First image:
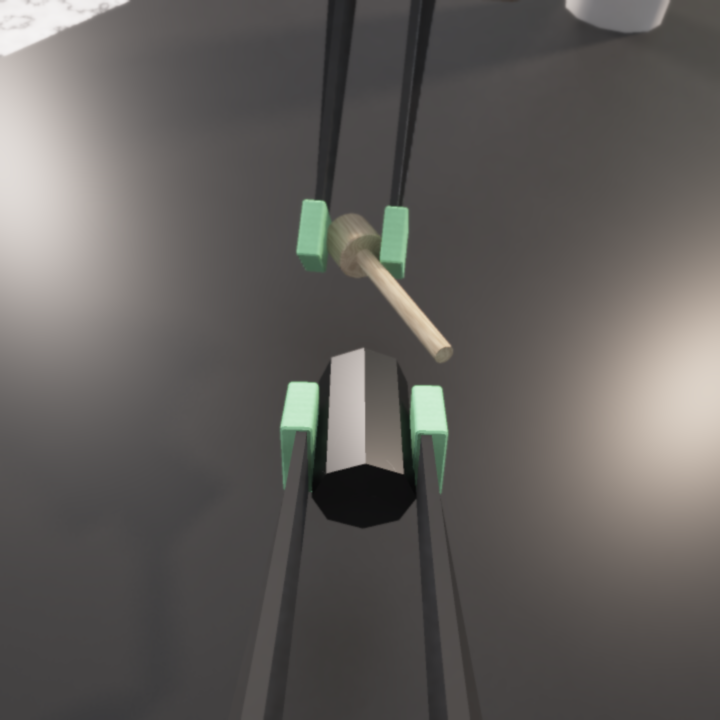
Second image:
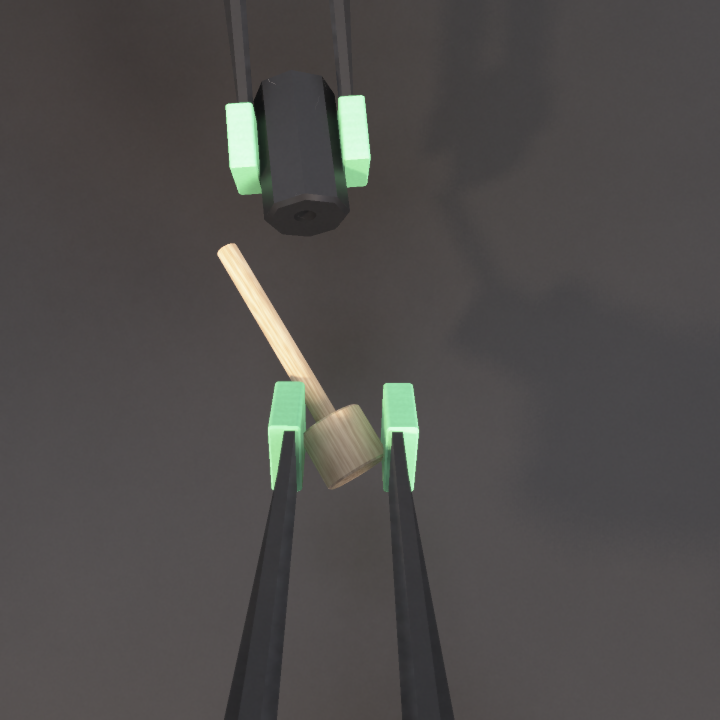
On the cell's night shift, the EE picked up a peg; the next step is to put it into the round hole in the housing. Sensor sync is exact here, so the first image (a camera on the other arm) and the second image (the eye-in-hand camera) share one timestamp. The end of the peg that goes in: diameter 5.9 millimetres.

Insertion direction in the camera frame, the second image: [-0.12, -0.95, 0.27]
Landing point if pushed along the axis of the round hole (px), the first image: (446, 373)
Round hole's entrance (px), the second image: (305, 216)
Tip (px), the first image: (444, 354)
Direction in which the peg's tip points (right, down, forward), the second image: [-0.51, -0.83, 0.22]
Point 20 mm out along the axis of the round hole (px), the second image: (312, 281)
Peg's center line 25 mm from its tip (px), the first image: (404, 306)
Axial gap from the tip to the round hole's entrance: 8.2 mm
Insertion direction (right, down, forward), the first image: [0.00, 0.66, -0.75]
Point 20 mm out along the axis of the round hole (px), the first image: (365, 328)
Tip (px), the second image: (227, 250)

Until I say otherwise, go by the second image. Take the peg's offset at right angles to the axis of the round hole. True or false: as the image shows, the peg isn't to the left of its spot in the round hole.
False

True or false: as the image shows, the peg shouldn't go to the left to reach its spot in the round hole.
True
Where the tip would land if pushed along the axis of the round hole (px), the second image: (225, 223)
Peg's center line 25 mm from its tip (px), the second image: (271, 324)

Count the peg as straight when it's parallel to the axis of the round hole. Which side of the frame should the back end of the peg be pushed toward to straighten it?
Left

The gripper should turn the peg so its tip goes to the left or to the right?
So the tip goes to the right.
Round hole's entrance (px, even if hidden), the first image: (365, 373)

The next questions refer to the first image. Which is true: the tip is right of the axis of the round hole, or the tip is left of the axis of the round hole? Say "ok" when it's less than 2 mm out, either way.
Right

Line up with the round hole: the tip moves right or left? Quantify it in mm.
22.2 mm left
